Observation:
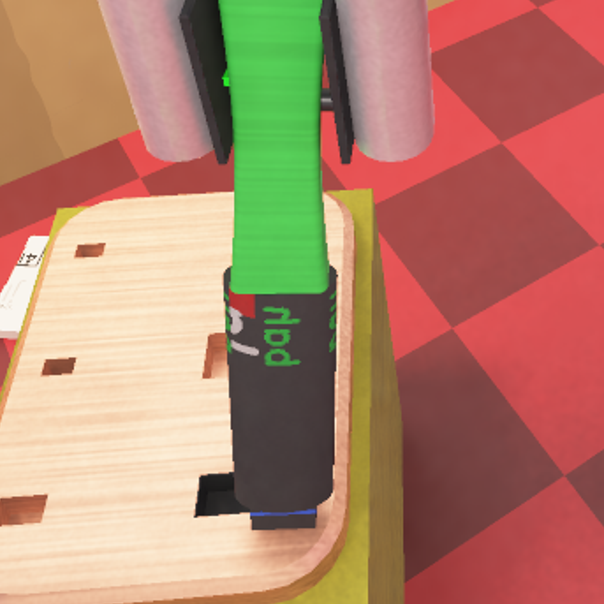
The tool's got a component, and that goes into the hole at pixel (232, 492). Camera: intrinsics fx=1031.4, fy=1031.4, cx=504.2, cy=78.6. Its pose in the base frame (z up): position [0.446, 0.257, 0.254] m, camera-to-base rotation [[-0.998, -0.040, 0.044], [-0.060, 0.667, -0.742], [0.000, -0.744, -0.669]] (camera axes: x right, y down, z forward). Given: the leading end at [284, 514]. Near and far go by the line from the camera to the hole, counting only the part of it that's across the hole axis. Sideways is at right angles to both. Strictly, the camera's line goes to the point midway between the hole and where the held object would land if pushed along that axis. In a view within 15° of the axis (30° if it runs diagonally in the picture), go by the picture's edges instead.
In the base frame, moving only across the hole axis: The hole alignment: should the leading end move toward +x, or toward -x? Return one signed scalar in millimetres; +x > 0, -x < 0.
9
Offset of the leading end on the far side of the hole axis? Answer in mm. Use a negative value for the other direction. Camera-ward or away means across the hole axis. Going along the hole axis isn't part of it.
-8
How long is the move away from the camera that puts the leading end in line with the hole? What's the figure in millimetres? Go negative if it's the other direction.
8
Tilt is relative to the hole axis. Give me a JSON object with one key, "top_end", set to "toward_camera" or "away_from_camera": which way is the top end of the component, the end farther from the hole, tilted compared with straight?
{"top_end": "away_from_camera"}
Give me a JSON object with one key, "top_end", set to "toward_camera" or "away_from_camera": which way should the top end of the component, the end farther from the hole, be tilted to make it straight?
{"top_end": "toward_camera"}
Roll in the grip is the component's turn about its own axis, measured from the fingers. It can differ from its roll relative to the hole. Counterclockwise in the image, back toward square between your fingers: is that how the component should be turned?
No
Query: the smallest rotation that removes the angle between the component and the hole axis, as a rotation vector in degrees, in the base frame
[-12, 5, 0]
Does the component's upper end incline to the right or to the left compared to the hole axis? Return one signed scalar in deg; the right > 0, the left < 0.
10.1
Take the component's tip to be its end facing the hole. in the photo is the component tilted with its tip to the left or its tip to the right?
left
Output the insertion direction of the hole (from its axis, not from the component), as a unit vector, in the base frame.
[0.00, 0.00, -1.00]
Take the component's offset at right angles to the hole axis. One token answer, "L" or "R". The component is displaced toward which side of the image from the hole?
R
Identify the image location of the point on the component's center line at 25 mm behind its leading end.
[282, 399]
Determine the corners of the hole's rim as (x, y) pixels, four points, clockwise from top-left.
[200, 475], [268, 470], [265, 510], [195, 516]
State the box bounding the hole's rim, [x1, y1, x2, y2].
[195, 470, 268, 516]
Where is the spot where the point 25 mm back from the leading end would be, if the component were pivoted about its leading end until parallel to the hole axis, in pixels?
[258, 429]
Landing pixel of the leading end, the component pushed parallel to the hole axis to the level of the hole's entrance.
[285, 517]
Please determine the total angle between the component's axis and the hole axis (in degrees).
12.7
